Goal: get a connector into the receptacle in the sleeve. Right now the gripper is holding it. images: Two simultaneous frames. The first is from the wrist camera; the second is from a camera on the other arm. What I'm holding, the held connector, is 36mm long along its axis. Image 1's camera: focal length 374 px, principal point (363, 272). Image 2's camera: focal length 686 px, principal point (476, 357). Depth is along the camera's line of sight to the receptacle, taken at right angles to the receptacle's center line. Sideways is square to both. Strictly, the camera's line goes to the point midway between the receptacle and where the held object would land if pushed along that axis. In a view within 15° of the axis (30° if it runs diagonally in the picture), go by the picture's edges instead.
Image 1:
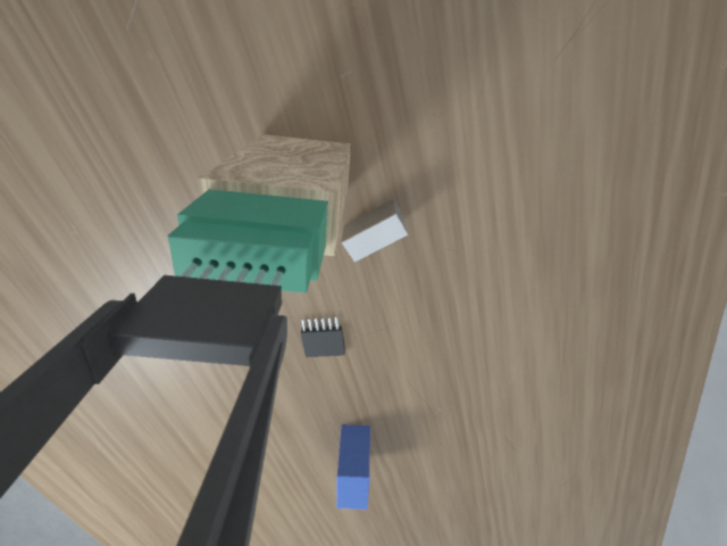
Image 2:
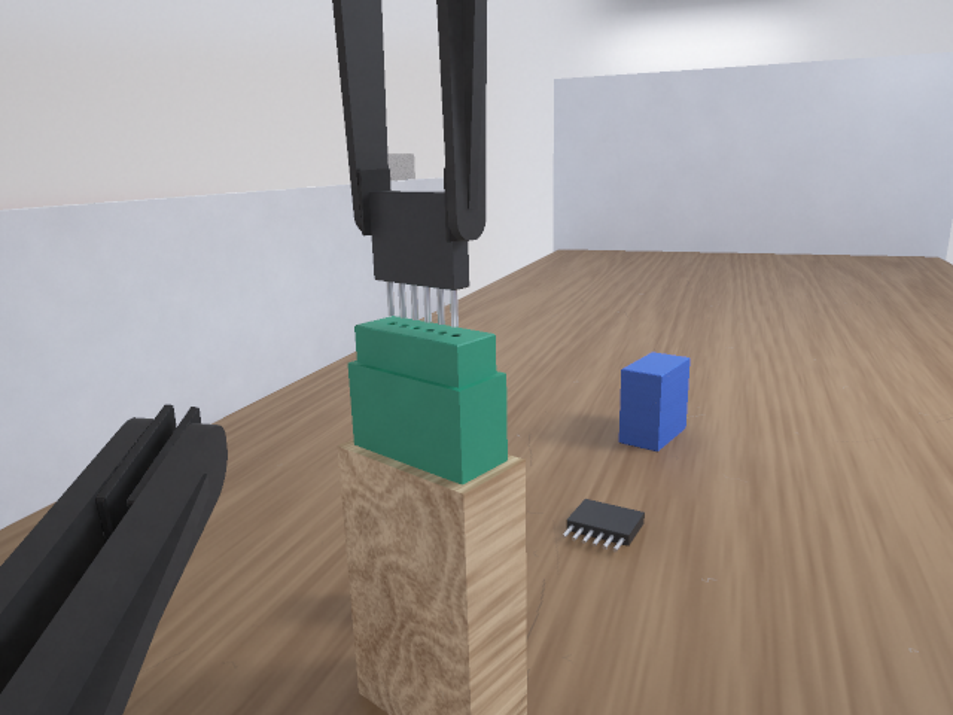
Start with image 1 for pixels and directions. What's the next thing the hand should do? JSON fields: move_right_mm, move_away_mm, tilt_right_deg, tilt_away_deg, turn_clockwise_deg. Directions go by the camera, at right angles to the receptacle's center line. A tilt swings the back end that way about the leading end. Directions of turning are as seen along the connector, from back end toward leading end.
{"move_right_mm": 0.0, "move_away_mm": 0.0, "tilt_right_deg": 0, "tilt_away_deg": 0, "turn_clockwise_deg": 0}
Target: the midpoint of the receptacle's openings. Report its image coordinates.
(239, 266)
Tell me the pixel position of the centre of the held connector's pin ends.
(236, 270)
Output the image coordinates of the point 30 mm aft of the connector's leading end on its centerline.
(195, 334)
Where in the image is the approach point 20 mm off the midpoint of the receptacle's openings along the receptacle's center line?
(215, 303)
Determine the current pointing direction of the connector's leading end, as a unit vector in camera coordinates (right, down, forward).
[0.02, -0.50, 0.87]
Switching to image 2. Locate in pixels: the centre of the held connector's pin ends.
(421, 320)
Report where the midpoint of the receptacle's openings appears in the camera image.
(422, 329)
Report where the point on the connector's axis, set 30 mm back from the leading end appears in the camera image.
(416, 212)
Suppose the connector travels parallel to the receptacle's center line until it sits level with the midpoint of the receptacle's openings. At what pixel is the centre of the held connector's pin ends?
(422, 329)
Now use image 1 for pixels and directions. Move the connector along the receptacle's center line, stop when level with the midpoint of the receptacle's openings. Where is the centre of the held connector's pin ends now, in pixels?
(239, 266)
